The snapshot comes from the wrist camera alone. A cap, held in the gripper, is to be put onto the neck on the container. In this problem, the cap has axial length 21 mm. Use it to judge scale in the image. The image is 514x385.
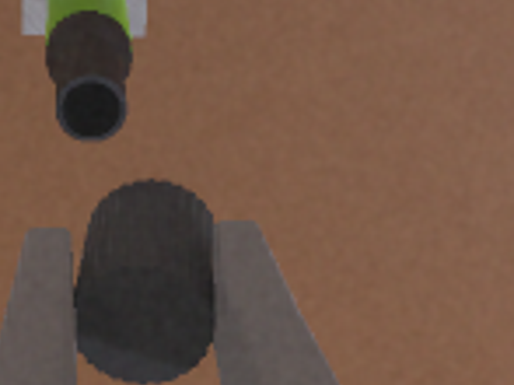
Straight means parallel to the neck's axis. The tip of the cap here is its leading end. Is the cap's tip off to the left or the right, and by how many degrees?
The right, 7°
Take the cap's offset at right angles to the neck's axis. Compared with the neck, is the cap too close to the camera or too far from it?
Too far
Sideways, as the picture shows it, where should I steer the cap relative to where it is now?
Further left
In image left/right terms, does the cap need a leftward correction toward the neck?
Yes
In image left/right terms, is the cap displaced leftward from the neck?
No
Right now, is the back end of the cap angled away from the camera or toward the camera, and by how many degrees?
Away from the camera, 3 degrees
